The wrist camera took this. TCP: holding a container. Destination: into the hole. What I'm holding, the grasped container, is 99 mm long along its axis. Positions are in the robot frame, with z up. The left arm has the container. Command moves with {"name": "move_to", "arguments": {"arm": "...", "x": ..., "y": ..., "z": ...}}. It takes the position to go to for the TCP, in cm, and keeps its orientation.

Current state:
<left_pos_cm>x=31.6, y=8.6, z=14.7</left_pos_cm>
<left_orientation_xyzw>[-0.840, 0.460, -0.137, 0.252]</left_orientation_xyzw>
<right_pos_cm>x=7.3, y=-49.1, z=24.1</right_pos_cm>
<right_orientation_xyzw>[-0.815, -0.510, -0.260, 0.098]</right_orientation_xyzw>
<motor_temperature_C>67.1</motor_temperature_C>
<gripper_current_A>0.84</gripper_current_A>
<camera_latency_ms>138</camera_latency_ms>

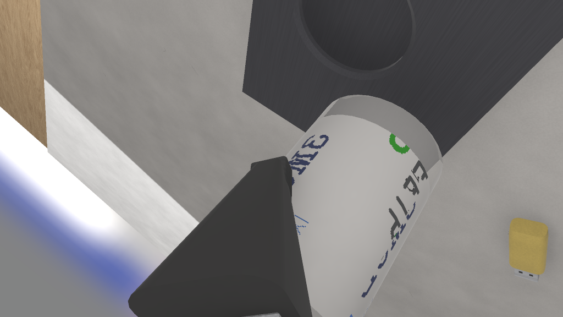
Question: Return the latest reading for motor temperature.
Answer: 67.1 C

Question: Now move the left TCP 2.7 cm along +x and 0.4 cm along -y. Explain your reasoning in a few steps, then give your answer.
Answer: Now at x=31.6, y=8.6, z=14.7
Move by x=2.7, y=-0.4, z=0.0
x: 31.6 + 2.7 = 34.3
y: 8.6 - 0.4 = 8.2
z: 14.7 + 0.0 = 14.7
Final answer: {"name": "move_to", "arguments": {"arm": "left", "x": 34.3, "y": 8.2, "z": 14.7}}

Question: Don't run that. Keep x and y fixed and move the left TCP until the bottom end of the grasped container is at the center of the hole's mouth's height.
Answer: {"name": "move_to", "arguments": {"arm": "left", "x": 31.6, "y": 8.6, "z": 11.7}}
